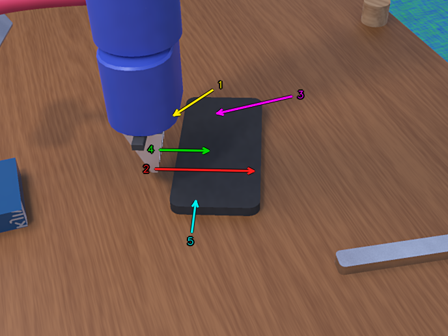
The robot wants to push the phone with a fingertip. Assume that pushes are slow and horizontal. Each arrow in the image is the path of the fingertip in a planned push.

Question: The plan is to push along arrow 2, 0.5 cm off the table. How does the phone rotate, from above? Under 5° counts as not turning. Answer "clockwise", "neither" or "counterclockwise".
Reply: counterclockwise
